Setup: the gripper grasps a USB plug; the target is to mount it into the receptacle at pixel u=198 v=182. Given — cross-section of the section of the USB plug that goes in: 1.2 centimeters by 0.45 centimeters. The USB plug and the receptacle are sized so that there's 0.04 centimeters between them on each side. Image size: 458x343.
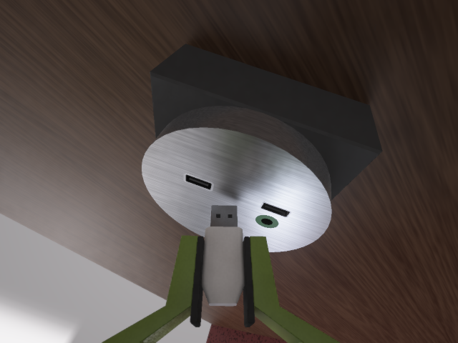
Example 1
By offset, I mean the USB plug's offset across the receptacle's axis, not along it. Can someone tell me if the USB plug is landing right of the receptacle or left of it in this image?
It's landing right of it.
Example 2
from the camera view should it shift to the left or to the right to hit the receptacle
to the left
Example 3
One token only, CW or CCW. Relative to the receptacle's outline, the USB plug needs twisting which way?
CW
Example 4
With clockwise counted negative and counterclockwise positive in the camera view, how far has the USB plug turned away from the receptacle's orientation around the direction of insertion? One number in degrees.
+10°
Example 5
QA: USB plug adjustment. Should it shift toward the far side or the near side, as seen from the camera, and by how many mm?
Near side, 5 mm
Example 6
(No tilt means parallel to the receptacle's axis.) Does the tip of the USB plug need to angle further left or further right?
Further right
